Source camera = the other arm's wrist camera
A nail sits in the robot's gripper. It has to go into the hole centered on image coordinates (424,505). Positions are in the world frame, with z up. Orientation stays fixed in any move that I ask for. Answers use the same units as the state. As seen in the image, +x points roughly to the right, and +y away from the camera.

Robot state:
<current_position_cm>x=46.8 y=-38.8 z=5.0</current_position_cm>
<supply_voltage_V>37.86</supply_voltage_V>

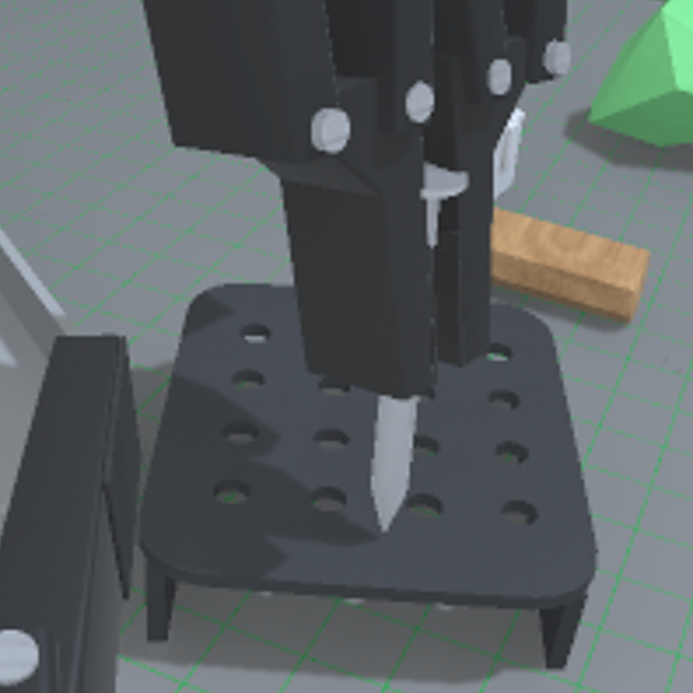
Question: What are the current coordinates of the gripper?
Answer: x=46.8 y=-38.8 z=5.0
